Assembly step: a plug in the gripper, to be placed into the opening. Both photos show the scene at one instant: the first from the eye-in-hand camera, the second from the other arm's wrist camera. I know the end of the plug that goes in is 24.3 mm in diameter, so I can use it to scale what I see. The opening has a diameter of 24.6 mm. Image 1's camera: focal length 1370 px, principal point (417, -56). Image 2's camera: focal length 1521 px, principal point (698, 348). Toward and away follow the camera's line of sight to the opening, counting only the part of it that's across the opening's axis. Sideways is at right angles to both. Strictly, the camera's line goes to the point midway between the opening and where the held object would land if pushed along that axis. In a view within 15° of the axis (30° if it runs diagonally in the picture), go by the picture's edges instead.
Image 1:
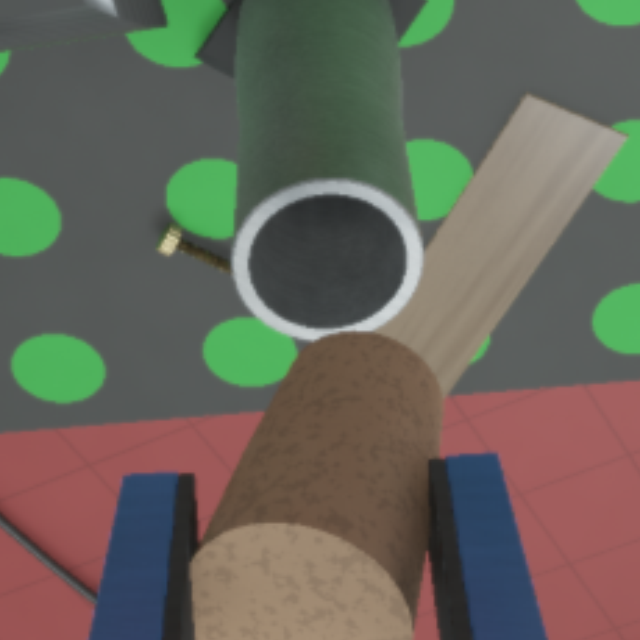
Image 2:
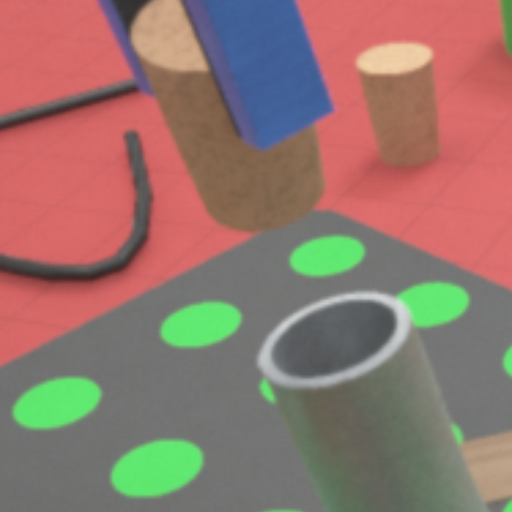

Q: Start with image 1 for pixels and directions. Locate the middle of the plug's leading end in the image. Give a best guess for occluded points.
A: (364, 398)
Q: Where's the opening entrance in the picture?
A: (328, 263)
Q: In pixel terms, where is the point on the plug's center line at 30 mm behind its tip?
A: (310, 571)
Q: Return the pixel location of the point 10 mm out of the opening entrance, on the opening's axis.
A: (330, 302)
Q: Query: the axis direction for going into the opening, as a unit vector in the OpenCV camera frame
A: [-0.09, -0.36, 0.93]
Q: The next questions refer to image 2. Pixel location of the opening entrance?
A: (334, 337)
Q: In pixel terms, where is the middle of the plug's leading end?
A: (264, 191)
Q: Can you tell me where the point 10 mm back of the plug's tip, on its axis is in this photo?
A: (251, 148)
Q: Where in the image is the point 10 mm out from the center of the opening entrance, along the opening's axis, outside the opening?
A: (316, 294)
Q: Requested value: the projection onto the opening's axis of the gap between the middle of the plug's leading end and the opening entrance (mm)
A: 32 mm
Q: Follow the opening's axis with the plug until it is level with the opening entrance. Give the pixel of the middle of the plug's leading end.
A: (323, 331)
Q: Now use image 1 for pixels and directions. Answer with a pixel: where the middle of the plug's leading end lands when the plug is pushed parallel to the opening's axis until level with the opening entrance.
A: (353, 261)
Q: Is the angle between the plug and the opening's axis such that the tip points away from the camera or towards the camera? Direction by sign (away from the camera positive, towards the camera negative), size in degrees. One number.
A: +1
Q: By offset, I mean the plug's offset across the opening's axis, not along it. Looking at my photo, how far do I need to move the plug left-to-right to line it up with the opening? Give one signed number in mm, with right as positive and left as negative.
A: -4 mm
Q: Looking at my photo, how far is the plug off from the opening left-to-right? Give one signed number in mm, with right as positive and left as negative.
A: +4 mm
